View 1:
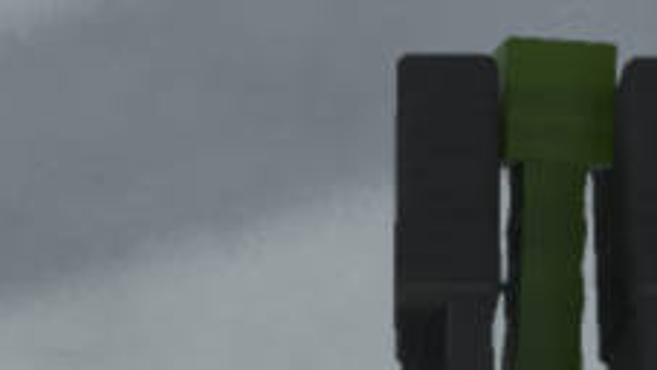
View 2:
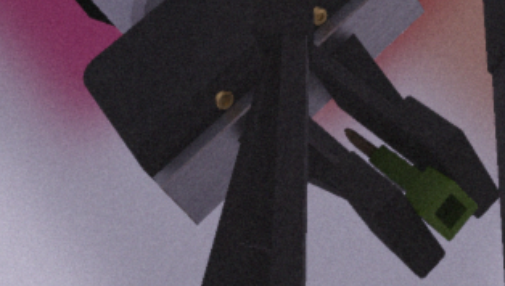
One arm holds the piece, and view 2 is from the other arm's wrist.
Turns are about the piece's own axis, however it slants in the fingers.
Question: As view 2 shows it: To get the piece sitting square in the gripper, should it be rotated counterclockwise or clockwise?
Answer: clockwise

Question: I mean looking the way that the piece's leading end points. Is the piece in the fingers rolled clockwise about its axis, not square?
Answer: yes

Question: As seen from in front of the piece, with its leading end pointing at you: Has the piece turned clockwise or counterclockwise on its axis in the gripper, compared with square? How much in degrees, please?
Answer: counterclockwise, 6.1 degrees
